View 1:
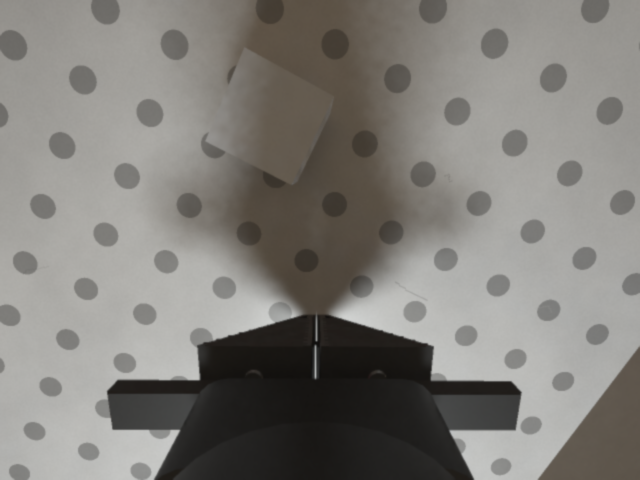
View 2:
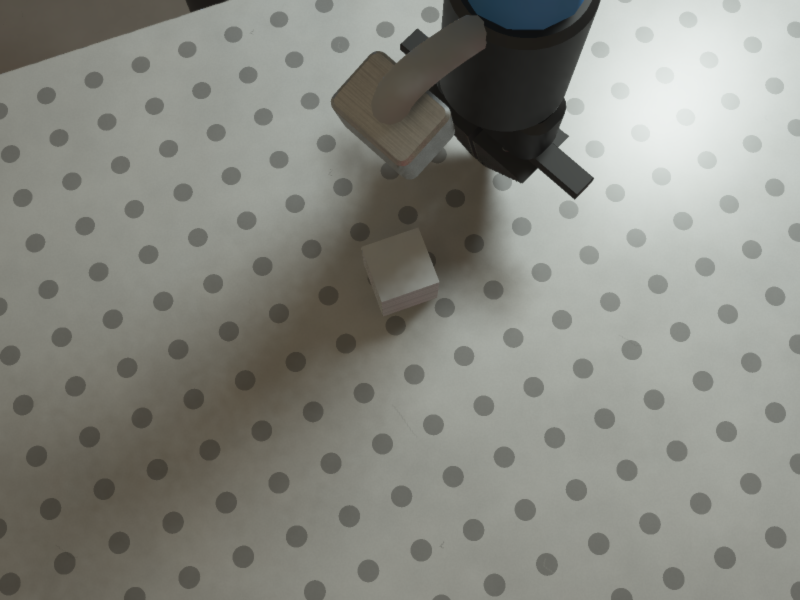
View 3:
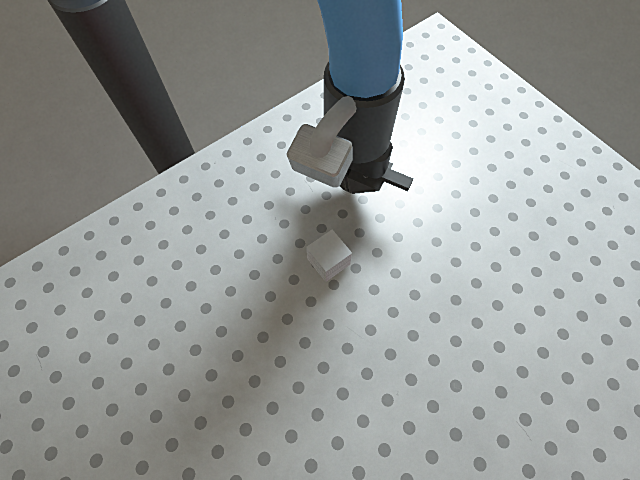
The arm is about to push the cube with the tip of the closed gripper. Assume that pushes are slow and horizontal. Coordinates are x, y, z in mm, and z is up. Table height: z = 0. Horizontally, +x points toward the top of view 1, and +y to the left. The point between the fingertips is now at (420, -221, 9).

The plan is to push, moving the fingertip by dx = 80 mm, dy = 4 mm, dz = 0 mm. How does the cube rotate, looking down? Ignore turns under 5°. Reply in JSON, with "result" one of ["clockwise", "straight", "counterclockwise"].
{"result": "counterclockwise"}

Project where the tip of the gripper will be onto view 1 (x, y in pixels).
(305, 132)

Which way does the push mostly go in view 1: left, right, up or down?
up

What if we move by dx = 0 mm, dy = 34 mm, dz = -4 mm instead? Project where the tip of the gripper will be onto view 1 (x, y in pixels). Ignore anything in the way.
(239, 324)
